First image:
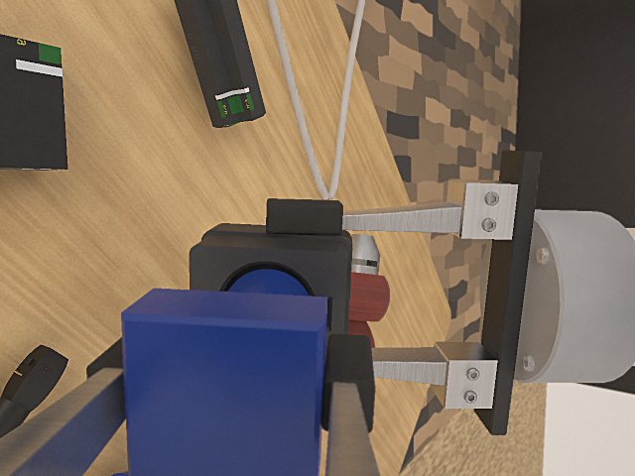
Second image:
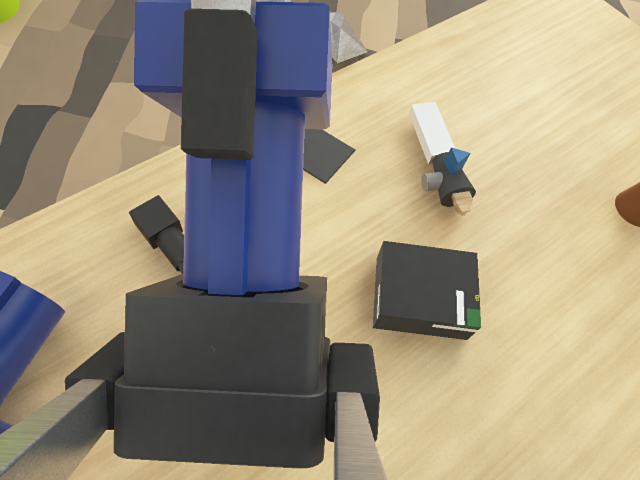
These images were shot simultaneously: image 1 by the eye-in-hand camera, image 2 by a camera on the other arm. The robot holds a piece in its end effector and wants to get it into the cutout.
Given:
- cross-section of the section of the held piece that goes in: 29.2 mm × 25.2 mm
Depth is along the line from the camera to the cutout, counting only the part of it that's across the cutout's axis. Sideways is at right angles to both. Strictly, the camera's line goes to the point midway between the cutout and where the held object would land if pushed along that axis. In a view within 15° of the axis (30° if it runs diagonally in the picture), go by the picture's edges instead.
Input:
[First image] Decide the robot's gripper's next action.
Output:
It's lined up and straight, so push it straight in.
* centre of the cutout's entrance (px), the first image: (266, 310)
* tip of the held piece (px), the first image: (268, 312)
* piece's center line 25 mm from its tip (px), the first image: (251, 348)
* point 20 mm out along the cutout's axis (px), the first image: (253, 337)
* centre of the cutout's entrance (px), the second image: (243, 283)
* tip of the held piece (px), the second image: (242, 283)
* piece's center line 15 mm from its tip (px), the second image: (244, 215)
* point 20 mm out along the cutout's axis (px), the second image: (246, 193)
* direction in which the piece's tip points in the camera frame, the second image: [-0.04, 1.00, 0.05]
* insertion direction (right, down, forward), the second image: [-0.04, 1.00, 0.05]
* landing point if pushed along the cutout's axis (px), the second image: (242, 284)
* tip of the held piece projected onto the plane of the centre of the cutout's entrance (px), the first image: (268, 311)
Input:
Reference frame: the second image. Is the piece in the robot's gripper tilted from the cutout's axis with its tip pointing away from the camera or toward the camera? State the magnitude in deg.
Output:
0 degrees
